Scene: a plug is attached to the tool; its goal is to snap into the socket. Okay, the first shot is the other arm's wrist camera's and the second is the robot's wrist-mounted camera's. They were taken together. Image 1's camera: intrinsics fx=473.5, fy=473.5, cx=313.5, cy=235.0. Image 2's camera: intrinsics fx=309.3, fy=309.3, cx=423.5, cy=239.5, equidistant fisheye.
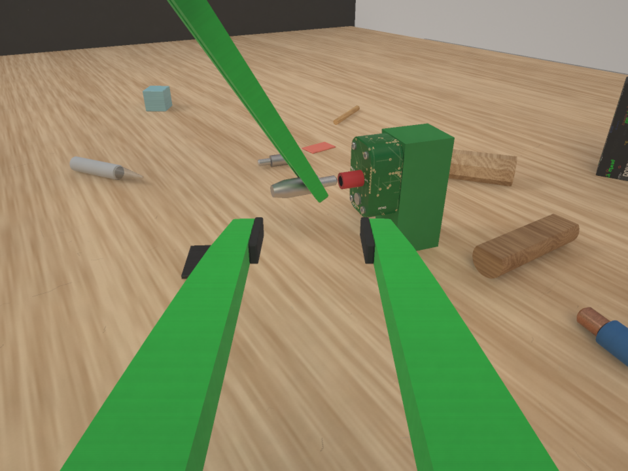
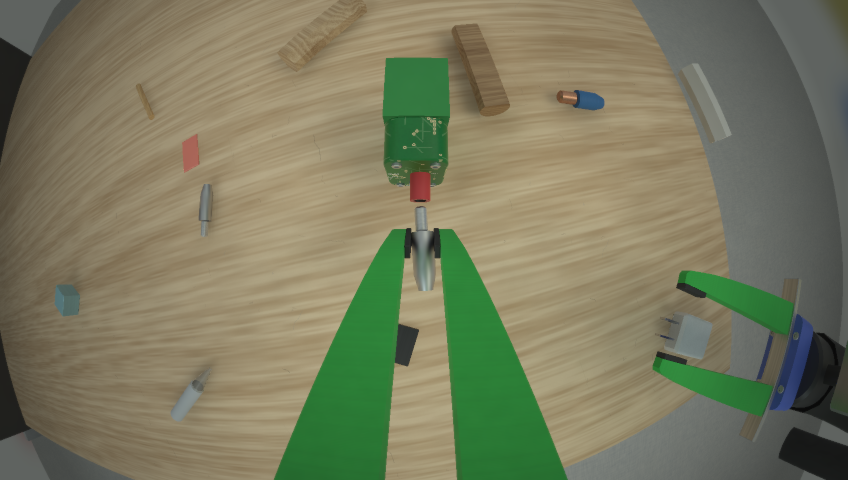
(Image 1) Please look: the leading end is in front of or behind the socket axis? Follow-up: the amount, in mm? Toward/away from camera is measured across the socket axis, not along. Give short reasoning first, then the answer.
Image 1: leading end at [335, 180], socket at [340, 181]
Image 2: leading end at [420, 206], socket at [420, 200]
Let g be the gap along the axis, d the offset away from image 1's camera, and s the offset downward in image 1
s ≈ -0.9 mm
In image 1 it looks 2.6 mm out along the axis: 0.93 g + 0.36 d = 2.6
In image 2 it looks 0.1 mm across the axis (right is positive): -0.91 d + 0.42 s = 0.1
Solving: g = 3.0 mm, d = -0.5 mm
Final answer: In front, 0.5 mm

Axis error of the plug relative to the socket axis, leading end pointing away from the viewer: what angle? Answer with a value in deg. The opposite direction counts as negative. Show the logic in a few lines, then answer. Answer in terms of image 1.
If it were straight, the plug would be seen about 70° from end-on
It's seen about 66° from end-on
Its back end leans 70 - 66 = 4° toward the viewer, so its leading end points away from the viewer
Final answer: +4

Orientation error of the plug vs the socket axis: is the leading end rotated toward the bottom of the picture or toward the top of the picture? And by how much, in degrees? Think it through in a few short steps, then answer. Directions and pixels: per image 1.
Leading end at [335, 180]
30 mm back along its center line: [283, 189]
If it were straight, that would be at [282, 188]
The difference has a component of 1.4 px toward the bottom of the picture
At about 1.94 px/mm, that's 1.4 / 1.94 = 0.7 mm
Its back end leans asin(0.7 / 30) = 1° that way, so its leading end points toward the top of the picture
Final answer: Up, 1 deg
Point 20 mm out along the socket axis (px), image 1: [305, 186]
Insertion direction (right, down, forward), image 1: [0.94, -0.17, 0.29]
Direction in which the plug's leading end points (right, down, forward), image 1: [0.92, -0.20, 0.35]
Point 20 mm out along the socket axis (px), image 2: [420, 246]
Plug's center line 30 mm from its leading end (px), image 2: [425, 276]
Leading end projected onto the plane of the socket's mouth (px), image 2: [420, 200]
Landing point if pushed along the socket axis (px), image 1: [340, 179]

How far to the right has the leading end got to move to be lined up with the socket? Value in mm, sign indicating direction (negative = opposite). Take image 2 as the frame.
-0.1

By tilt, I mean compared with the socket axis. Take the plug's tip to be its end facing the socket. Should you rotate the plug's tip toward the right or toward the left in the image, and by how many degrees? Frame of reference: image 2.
Toward the right, 4°
